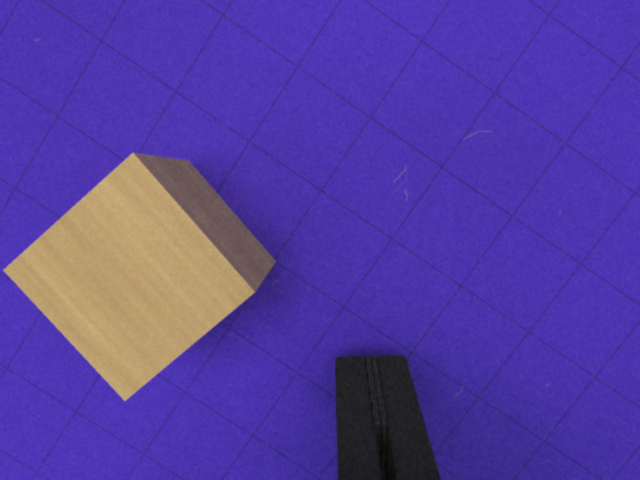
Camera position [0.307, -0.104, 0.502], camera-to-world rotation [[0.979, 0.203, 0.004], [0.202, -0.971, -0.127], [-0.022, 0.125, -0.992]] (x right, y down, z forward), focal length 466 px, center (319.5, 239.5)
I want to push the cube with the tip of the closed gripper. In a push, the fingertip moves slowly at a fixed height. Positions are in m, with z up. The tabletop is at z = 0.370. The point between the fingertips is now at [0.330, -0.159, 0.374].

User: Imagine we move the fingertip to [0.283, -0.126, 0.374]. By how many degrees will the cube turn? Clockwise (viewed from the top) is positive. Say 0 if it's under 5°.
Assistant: -38
